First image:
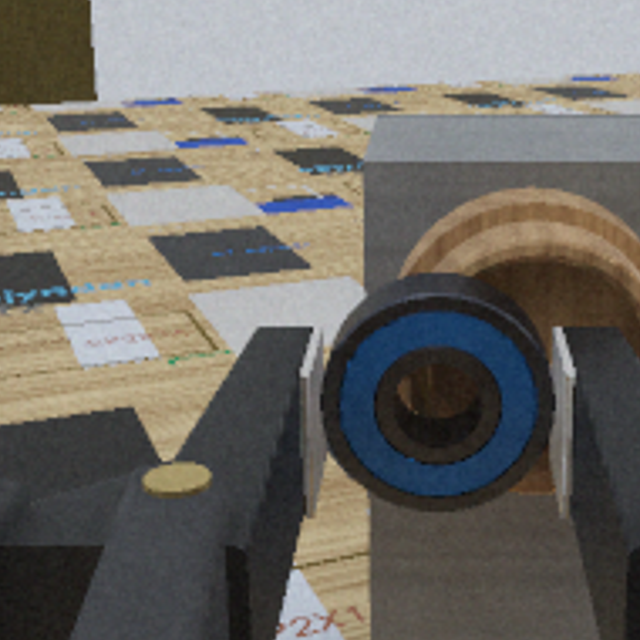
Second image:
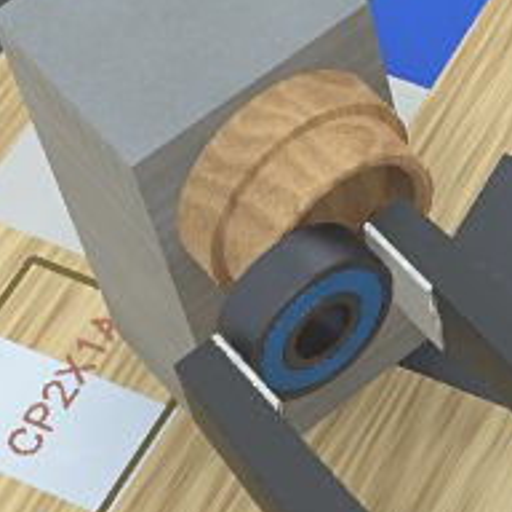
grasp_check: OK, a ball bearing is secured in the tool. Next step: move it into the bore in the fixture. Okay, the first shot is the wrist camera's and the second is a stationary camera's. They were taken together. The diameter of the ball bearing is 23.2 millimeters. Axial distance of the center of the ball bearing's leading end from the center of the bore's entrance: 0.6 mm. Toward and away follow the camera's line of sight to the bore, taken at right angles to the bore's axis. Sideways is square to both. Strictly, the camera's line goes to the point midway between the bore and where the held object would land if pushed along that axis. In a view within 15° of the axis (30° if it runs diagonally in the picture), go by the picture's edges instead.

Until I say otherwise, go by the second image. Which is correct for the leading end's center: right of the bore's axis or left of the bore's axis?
left
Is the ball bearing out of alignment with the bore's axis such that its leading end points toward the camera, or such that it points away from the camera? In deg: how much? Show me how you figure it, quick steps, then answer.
If it were straight, the ball bearing would be seen about 58° from end-on
It's seen about 58° from end-on
Its back end leans 58 - 58 = 0°
So: 0 deg
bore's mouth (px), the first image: [539, 371]
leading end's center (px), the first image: [437, 379]
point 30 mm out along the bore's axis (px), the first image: [568, 499]
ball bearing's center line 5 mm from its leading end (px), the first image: [437, 396]
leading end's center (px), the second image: [289, 295]
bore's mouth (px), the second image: [350, 241]
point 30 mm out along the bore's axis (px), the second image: [490, 385]
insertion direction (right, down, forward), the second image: [-0.67, -0.50, 0.55]
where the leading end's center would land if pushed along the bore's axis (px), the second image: [286, 292]
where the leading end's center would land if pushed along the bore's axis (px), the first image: [437, 377]
